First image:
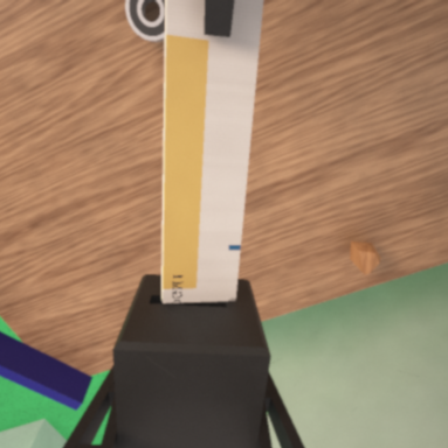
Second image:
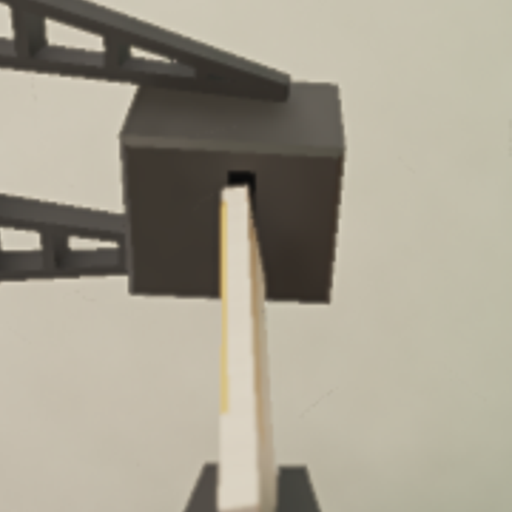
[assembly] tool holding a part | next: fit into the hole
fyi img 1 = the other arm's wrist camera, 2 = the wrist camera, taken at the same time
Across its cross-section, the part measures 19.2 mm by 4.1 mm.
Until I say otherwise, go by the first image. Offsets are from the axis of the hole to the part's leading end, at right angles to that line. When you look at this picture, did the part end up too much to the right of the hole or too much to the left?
right
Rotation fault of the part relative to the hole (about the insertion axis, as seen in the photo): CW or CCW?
CCW
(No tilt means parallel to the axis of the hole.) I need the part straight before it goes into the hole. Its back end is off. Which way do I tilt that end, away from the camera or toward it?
Toward the camera.
